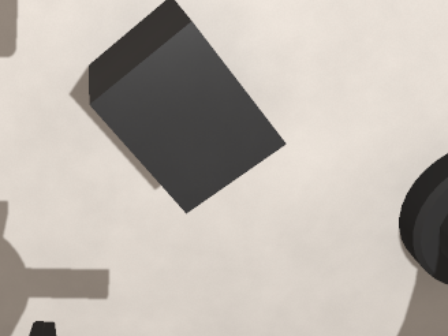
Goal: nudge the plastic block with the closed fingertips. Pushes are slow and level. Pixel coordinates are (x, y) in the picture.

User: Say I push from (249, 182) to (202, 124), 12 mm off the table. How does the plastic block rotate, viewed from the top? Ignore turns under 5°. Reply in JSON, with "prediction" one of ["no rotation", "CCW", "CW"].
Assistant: {"prediction": "no rotation"}
